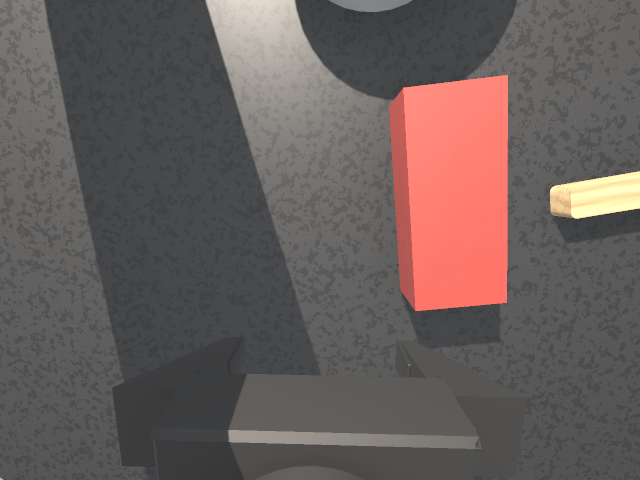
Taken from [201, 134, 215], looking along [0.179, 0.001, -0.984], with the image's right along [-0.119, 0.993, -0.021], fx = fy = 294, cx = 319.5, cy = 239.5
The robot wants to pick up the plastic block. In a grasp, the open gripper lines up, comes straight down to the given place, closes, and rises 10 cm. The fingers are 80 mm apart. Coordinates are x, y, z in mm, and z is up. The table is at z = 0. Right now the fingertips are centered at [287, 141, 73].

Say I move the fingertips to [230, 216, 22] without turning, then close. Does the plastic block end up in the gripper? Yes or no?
Yes
